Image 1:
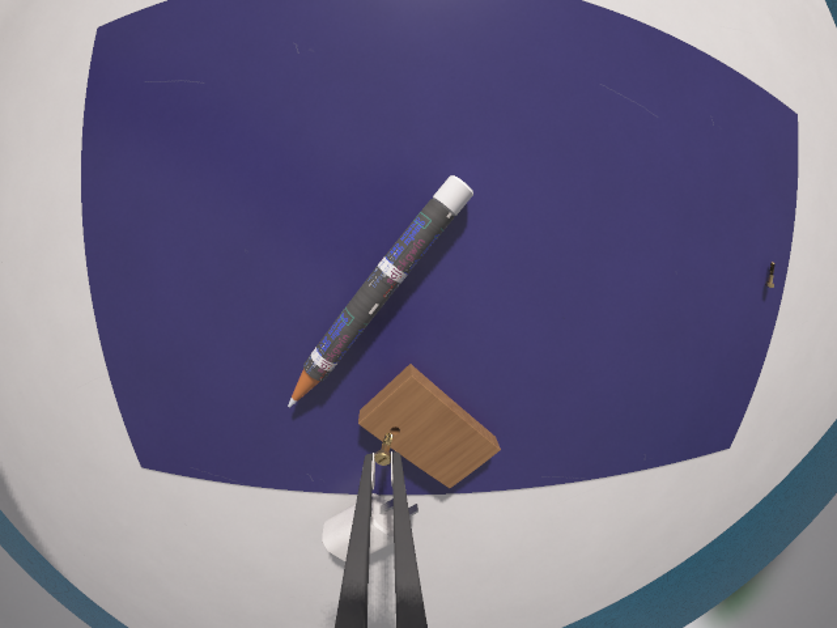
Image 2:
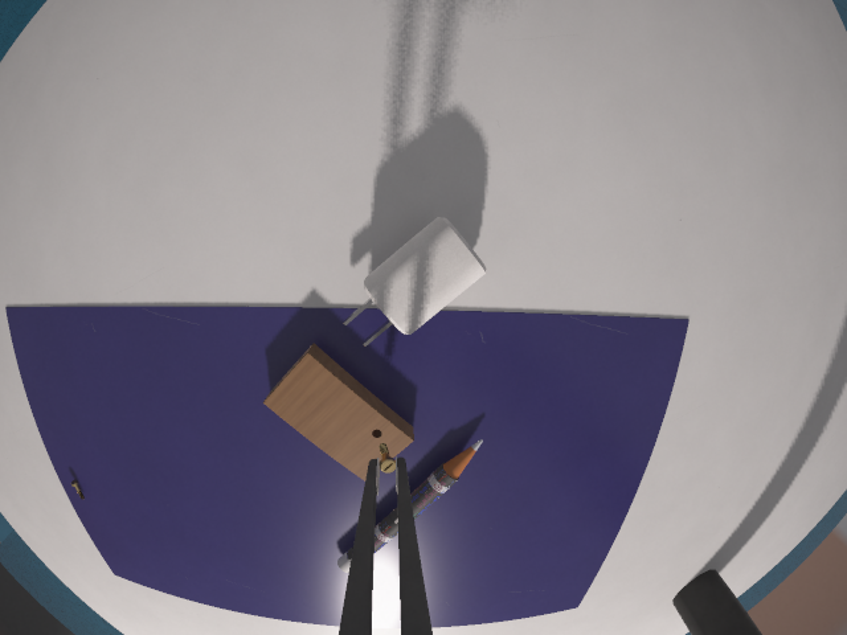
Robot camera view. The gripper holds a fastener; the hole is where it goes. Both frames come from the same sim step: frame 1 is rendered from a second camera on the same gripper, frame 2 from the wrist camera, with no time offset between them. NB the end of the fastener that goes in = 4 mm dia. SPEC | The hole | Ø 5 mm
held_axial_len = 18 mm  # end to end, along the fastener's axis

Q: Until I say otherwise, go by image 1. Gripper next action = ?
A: Tilt the fastener's tail end 10° right and 2° closer to the camera, pivoting on its tip. Shift the fastener 3.2 mm right and 2.4 mm farther from the camera. Then guide it straight in.
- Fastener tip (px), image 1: [388, 435]
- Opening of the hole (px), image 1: [395, 430]
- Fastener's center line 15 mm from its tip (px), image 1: [383, 456]
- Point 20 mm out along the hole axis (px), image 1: [395, 455]
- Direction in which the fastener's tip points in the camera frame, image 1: [0.10, -0.36, 0.93]
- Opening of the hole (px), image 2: [376, 433]
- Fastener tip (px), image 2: [382, 446]
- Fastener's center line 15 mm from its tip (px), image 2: [387, 463]
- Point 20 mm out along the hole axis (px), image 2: [374, 457]
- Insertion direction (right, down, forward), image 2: [-0.06, -0.29, 0.96]
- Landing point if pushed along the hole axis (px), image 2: [383, 437]
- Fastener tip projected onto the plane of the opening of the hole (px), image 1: [389, 427]
